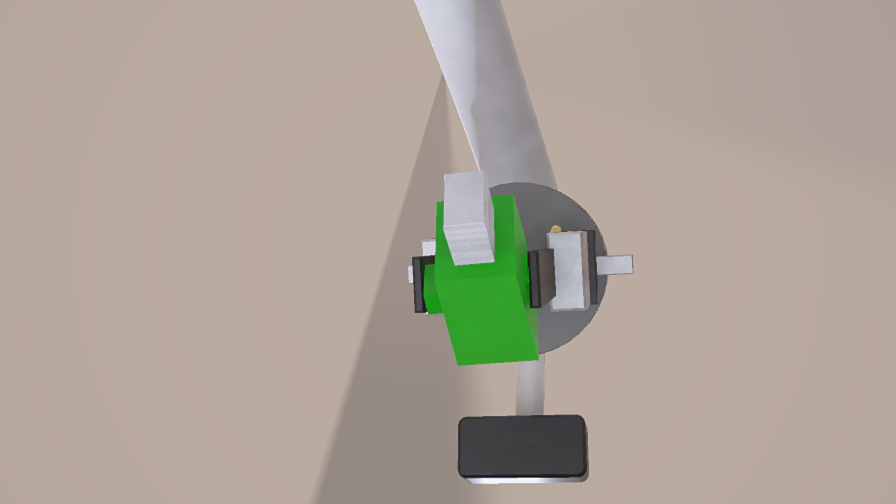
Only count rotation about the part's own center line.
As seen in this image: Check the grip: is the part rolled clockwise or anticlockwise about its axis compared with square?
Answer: anticlockwise

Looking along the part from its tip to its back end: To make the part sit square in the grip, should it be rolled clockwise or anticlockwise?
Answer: clockwise

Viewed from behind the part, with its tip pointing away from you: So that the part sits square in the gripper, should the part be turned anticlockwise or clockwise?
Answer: anticlockwise
